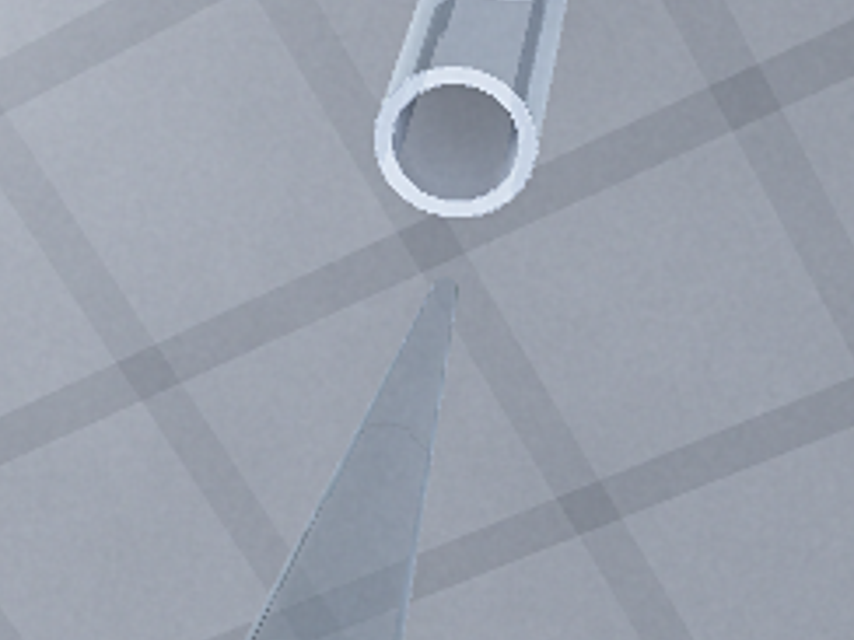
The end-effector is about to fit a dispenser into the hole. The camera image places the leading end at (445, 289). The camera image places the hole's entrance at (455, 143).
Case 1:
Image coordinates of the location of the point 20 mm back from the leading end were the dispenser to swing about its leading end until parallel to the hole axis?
(409, 433)
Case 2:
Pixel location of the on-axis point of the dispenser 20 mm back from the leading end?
(396, 434)
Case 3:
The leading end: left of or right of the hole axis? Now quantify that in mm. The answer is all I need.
2.0 mm right
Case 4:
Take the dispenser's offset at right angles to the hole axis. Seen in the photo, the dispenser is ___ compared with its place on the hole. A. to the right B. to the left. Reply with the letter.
A
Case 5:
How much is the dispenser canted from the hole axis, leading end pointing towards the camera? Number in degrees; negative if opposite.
+1
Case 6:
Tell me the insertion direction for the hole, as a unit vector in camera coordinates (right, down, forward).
[0.18, -0.47, 0.86]
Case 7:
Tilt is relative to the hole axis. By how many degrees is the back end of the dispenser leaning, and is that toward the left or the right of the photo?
2°, toward the left.
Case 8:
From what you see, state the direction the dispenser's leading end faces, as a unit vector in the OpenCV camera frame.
[0.21, -0.48, 0.85]
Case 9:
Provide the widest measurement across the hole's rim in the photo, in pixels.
127
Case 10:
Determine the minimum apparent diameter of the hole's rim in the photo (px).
116
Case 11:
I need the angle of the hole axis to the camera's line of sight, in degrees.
24
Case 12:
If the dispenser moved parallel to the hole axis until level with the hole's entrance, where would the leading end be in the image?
(483, 136)
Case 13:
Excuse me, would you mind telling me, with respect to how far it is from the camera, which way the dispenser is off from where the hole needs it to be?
Too near the camera
